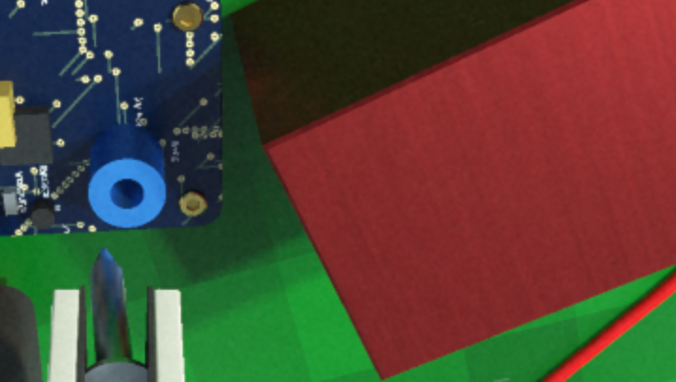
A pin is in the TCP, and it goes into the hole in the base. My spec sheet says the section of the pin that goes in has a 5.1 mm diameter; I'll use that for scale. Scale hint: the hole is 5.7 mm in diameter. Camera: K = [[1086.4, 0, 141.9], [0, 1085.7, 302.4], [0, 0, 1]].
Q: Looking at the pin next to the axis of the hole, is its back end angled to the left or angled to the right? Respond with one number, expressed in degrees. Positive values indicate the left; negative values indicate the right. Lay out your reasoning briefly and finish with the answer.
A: Tip at (103, 249)
30 mm back along its center line: (114, 365)
If it were straight, that would be at (101, 367)
The difference has a component of 13.7 px to the right
At about 7.49 px/mm, that's 13.7 / 7.49 = 1.8 mm
Its back end leans asin(1.8 / 30) = 3° that way, so its tip points to the left
Answer: -3
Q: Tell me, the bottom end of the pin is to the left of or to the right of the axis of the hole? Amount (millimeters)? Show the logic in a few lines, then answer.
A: Tip at (103, 249), hole at (127, 193)
Gap along the axis ≈ 14.4 mm
Pushed straight in, it lands at (104, 204)
Its miss has a component of 22.3 px to the left
Scale that way ≈ 6.0 px/mm
Offset = 22.3 / 6.0 = 3.7 mm
Answer: 3.7 mm left
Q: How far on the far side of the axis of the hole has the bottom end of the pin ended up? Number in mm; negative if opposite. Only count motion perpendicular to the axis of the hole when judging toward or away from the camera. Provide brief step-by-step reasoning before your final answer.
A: Tip at (103, 249), hole at (127, 193)
Gap along the axis ≈ 14.4 mm
Pushed straight in, it lands at (104, 204)
Its miss has a component of 11.1 px further from the camera
Scale that way ≈ 5.27 px/mm
Offset = 11.1 / 5.27 = 2.1 mm
Answer: 2.1
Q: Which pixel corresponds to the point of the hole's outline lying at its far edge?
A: (127, 208)
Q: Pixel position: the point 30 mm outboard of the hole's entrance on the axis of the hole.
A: (128, 294)
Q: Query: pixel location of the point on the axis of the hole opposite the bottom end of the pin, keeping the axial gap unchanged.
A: (127, 238)
